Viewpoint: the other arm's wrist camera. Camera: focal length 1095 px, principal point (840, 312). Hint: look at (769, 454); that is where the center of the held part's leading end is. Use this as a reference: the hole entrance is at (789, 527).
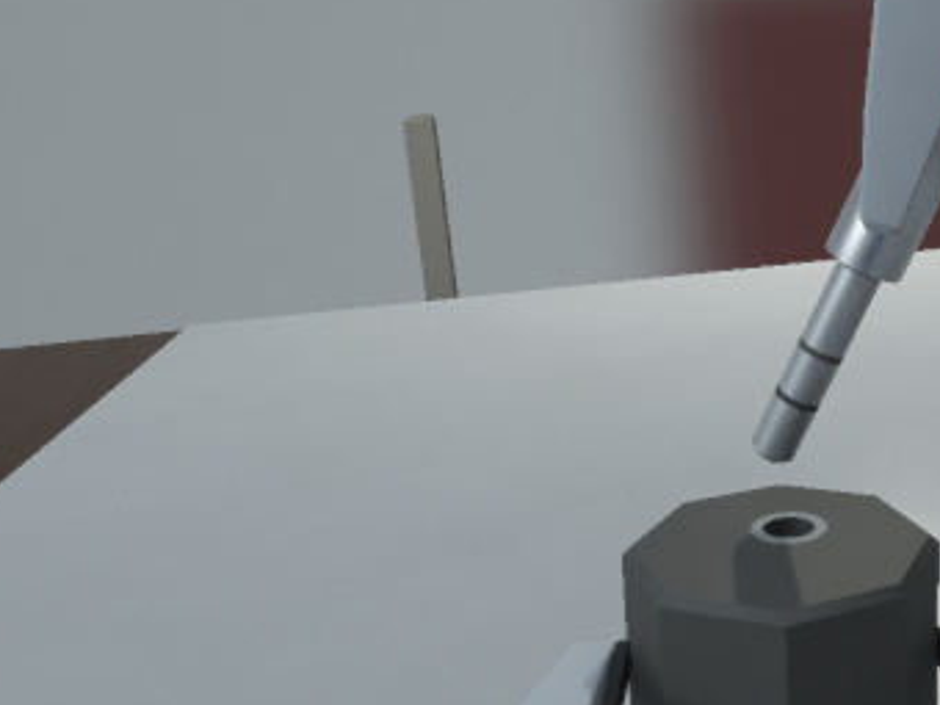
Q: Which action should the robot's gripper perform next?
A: Swing the held part's tail end 25° left and 8° away from the camera, pivoting on its tip. Move the held part 2 mm right and 11 mm towards the camera. Then slide it straight in.
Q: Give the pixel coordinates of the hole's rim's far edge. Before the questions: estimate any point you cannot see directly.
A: (788, 517)
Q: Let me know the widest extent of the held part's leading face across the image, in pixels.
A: 32 px
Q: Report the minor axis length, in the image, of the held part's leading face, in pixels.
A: 14 px
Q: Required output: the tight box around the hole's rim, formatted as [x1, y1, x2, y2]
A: [763, 517, 815, 538]
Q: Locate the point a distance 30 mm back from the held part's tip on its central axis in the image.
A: (863, 262)
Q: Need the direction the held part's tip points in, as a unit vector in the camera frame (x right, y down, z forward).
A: [-0.42, 0.86, 0.29]
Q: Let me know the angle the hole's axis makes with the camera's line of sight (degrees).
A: 66°
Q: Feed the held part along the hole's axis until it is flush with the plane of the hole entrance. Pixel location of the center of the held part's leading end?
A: (771, 496)
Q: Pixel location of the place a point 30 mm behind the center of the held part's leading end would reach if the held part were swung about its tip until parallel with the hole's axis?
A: (764, 236)
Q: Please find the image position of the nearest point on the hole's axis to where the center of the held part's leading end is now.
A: (788, 482)
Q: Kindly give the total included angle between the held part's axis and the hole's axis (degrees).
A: 26°
